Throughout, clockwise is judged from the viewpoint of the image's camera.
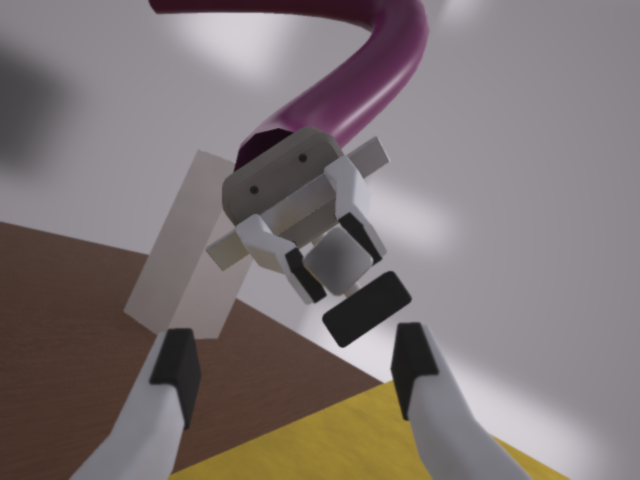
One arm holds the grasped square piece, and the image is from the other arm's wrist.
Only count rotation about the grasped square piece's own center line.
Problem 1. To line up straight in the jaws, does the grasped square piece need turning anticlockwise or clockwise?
clockwise

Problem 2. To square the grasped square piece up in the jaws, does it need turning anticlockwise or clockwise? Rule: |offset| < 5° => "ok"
clockwise
